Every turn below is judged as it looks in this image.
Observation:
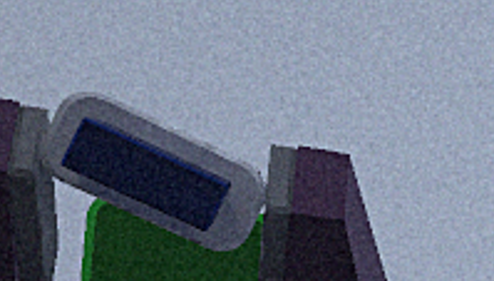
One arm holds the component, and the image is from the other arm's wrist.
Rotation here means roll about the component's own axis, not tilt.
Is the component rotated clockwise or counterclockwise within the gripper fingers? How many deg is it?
19° clockwise

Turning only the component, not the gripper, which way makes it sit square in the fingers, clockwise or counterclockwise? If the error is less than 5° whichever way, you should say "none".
counterclockwise
